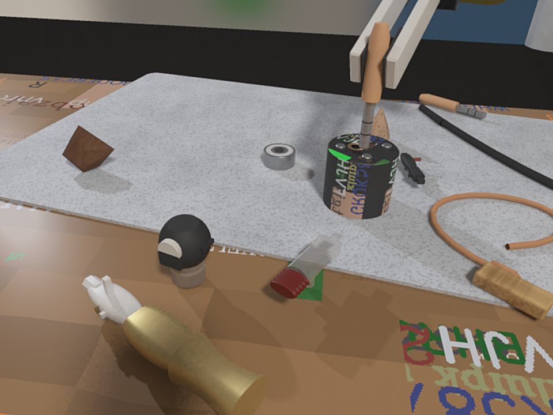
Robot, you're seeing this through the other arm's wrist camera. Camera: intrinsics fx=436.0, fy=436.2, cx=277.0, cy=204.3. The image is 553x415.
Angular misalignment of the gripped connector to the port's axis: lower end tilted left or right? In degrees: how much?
0.0 deg
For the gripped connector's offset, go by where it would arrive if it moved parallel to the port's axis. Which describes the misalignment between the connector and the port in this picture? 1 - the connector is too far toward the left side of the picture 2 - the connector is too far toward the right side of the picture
2
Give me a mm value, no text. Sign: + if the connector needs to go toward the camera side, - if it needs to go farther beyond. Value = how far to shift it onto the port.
-15
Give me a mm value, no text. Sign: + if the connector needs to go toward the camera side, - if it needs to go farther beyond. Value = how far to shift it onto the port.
-15
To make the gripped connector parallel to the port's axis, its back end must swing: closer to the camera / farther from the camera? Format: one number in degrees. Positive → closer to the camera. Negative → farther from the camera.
0.0
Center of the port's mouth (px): (356, 146)
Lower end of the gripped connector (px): (363, 147)
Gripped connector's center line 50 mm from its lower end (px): (375, 63)
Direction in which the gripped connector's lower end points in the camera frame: [-0.03, 0.84, 0.55]
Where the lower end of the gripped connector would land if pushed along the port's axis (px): (362, 157)
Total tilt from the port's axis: 0.0 deg
